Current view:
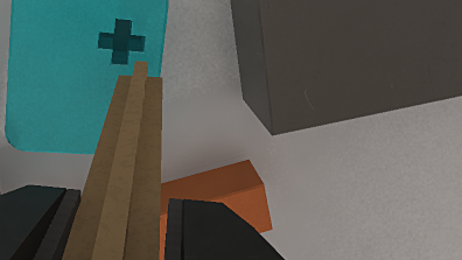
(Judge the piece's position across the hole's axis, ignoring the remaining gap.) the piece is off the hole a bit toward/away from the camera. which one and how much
away, 10.7 mm
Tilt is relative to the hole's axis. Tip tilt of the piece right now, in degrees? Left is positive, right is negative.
-7°
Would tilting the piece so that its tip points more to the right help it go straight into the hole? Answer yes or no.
no
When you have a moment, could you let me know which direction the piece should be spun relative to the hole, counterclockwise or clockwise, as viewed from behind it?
Clockwise
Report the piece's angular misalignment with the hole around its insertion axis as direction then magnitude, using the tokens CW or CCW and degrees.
CCW 3
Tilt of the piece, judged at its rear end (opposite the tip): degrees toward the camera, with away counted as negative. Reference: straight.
-2°
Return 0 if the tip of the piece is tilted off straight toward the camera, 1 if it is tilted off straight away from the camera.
0
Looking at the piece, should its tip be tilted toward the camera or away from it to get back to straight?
away
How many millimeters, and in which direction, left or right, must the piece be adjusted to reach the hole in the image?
4.5 mm, left
